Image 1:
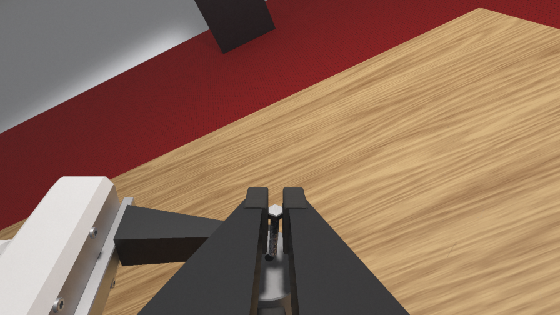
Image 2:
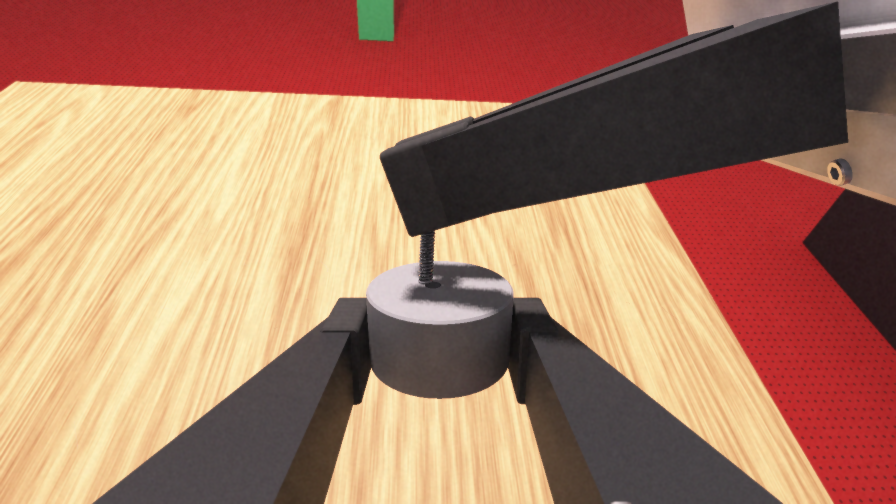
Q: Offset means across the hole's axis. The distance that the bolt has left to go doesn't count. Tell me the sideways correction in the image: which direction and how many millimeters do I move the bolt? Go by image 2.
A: Right, 2.0 mm
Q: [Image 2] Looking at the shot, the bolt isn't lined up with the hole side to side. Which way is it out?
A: Left
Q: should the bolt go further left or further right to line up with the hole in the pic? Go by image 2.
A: further right
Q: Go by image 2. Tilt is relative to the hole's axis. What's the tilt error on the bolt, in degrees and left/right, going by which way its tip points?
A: 3° left
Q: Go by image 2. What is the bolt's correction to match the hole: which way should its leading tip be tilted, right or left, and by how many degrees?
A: Right, 3 degrees
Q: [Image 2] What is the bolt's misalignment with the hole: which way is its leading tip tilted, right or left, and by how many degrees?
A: Left, 3 degrees
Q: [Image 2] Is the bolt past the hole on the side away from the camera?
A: Yes
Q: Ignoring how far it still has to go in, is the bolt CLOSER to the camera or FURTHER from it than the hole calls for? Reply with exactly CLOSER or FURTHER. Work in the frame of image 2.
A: FURTHER
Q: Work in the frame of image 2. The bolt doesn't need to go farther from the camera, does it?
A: No, it doesn't.
